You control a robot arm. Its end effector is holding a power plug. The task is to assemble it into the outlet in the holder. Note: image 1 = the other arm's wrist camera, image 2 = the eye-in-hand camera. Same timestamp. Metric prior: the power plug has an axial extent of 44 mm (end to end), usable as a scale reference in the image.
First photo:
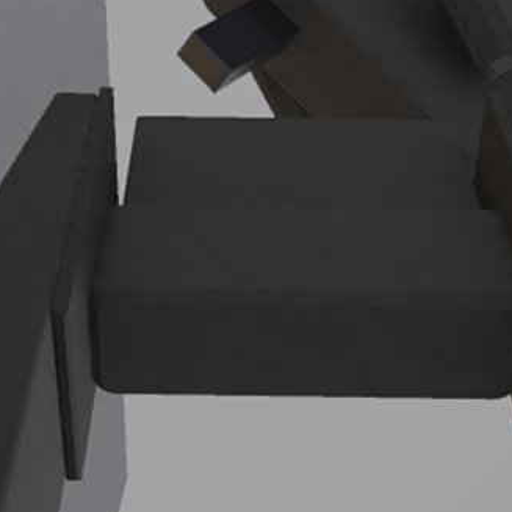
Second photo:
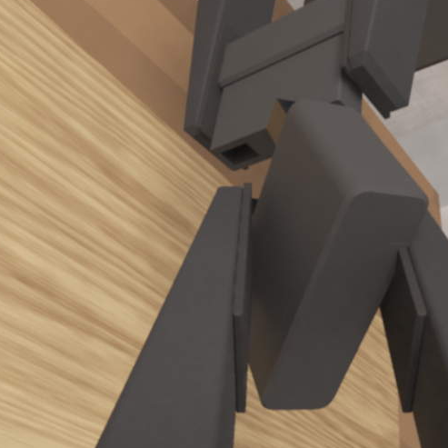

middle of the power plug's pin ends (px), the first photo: (270, 134)
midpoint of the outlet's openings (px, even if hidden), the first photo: (293, 152)
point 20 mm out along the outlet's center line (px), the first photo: (286, 67)
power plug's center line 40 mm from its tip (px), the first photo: (413, 29)
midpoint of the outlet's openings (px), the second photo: (281, 138)
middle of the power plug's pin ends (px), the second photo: (263, 163)
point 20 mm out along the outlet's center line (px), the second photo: (269, 221)
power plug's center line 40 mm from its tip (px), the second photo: (331, 297)
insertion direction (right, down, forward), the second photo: [0.11, -0.84, 0.52]
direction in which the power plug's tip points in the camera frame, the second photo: [-0.27, -0.57, 0.77]
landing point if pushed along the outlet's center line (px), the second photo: (268, 137)
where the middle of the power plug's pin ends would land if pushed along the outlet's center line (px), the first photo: (271, 166)
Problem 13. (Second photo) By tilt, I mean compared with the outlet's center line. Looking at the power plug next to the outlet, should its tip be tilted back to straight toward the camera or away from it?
Its tip should be tilted back toward the camera.
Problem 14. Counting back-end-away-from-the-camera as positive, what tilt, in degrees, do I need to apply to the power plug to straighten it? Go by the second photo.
25 degrees
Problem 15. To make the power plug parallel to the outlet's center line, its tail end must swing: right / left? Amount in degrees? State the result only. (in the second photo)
left, 20°
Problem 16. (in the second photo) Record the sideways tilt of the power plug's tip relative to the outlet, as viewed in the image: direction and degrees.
Left, 20°
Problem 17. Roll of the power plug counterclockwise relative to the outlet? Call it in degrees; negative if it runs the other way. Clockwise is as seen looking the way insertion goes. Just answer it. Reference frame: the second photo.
34
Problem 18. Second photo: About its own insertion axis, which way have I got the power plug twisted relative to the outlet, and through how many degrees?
Counterclockwise, through 34 degrees.
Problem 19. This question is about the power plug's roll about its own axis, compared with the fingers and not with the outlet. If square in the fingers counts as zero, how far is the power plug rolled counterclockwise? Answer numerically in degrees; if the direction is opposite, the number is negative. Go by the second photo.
-17
